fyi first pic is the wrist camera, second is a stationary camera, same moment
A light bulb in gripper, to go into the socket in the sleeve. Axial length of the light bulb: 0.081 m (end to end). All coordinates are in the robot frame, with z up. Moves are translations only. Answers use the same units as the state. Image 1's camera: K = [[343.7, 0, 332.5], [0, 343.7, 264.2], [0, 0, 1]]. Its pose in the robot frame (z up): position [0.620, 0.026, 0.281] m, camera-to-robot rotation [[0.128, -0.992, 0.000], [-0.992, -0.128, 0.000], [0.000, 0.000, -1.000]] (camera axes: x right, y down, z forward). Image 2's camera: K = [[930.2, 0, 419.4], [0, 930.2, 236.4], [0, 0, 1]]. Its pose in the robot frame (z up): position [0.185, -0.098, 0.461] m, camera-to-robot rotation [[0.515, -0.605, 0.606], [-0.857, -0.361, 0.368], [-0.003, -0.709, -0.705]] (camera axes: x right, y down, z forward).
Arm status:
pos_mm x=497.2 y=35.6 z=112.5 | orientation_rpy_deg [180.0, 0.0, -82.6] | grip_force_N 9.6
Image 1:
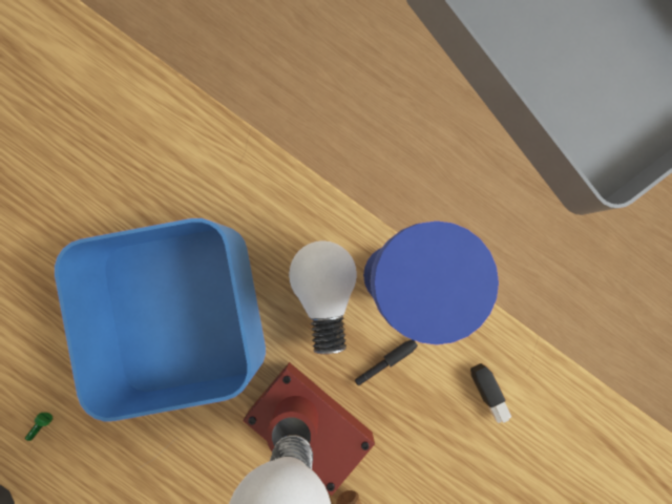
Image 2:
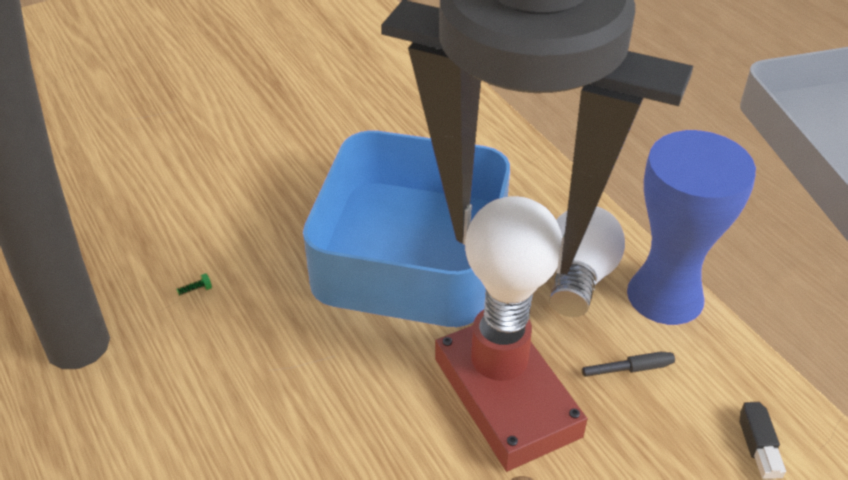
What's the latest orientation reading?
[180.0, 0.0, -82.6]
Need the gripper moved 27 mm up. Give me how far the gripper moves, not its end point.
x=0.0 y=0.0 z=27.0
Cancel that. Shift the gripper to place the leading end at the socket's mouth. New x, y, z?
x=500.4 y=38.7 z=97.5
